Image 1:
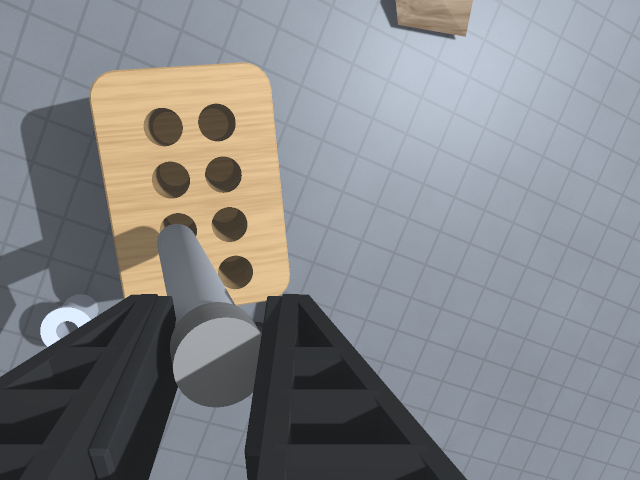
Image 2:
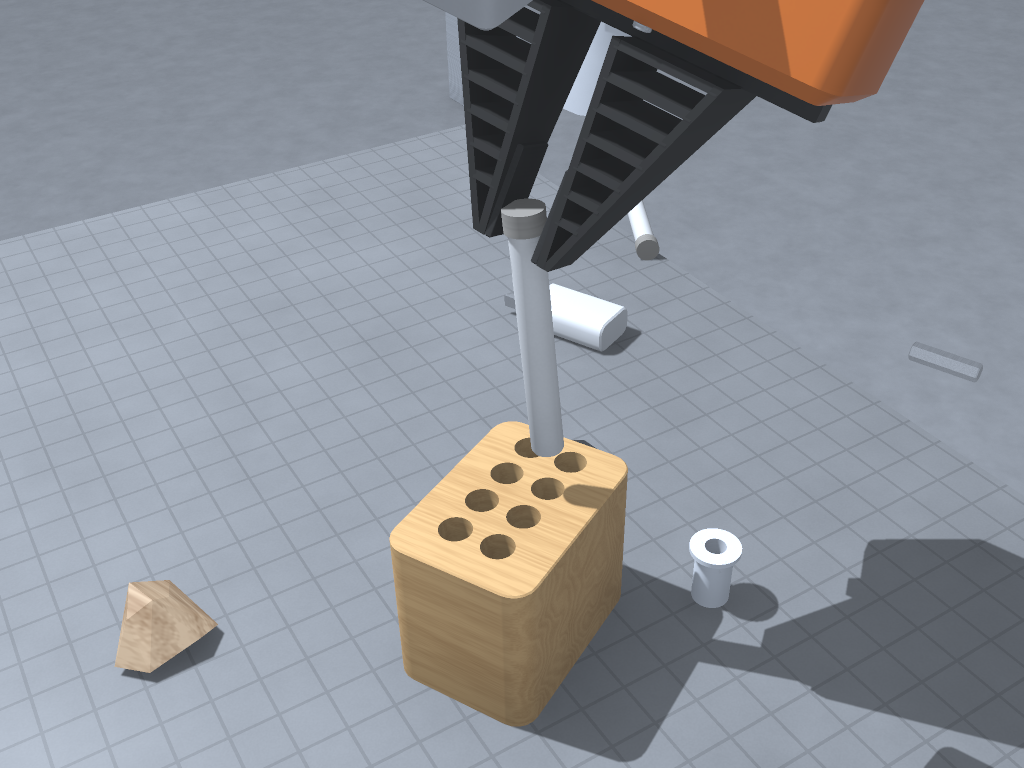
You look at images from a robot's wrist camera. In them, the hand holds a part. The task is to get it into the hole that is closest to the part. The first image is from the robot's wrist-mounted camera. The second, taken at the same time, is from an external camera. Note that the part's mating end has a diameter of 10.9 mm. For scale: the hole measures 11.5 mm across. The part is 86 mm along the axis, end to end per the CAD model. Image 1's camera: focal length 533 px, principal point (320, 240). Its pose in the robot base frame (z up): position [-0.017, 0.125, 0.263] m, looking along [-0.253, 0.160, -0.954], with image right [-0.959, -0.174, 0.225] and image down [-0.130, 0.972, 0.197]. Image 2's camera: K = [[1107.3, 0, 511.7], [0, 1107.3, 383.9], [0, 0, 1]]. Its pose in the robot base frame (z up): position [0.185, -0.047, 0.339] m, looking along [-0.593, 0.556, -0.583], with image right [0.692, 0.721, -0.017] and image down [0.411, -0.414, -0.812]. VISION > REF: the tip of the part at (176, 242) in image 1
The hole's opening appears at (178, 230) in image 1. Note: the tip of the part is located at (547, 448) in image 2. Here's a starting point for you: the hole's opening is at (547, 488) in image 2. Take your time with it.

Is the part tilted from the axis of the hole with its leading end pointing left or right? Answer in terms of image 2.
Right
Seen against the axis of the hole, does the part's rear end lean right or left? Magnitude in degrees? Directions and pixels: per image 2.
Left, 5°
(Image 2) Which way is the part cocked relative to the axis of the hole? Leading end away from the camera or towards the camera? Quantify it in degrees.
Towards, 3°
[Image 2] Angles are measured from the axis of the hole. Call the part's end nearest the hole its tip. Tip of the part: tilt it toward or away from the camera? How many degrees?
Away, 3°
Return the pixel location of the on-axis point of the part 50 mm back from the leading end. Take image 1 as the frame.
(194, 290)
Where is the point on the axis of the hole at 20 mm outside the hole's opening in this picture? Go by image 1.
(176, 243)
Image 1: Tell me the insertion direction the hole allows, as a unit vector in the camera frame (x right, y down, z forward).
[-0.22, -0.20, 0.95]
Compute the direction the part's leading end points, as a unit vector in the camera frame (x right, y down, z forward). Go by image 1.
[-0.32, -0.19, 0.93]
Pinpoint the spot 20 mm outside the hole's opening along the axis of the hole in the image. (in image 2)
(547, 442)
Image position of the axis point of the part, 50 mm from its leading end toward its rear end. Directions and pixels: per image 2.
(534, 316)
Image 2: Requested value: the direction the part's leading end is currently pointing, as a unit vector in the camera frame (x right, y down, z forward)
[0.10, 0.84, 0.53]
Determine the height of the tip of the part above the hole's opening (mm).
17.6 mm
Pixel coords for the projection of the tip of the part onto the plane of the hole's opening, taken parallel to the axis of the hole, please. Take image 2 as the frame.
(547, 488)
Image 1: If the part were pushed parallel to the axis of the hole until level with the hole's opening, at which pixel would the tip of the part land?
(178, 230)
